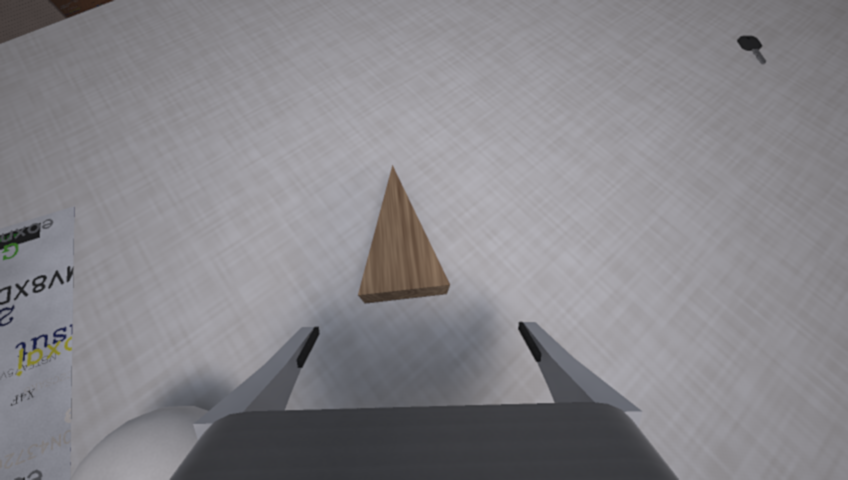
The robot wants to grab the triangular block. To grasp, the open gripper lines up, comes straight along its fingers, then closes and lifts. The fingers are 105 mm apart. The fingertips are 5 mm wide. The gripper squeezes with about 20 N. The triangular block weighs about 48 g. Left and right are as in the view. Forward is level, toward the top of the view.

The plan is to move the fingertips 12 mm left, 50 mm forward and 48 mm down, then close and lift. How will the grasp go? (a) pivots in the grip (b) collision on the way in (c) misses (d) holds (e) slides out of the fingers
d

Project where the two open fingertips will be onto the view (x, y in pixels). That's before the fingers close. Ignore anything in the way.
(331, 266) and (474, 264)

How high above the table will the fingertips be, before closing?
6 mm
